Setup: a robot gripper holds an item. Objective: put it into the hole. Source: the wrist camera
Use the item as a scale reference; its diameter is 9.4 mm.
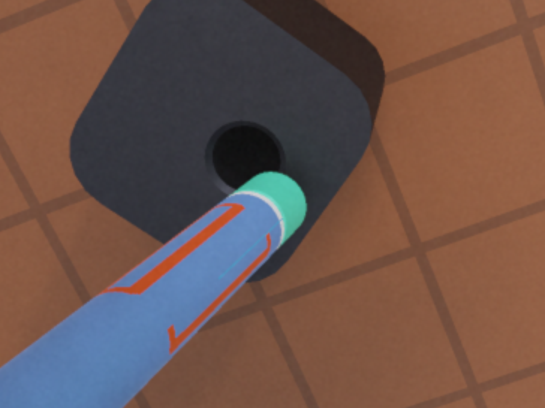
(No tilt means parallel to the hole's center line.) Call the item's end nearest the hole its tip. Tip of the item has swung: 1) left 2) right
2
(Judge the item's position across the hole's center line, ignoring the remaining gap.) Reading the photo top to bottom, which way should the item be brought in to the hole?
Toward the top
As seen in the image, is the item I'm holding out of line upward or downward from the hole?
downward
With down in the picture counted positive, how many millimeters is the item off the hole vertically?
5.3 mm
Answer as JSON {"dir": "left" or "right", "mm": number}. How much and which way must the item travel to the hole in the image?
{"dir": "left", "mm": 4.6}
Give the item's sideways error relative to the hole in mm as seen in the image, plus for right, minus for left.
+4.6 mm
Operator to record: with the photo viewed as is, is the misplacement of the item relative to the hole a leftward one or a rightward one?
Rightward
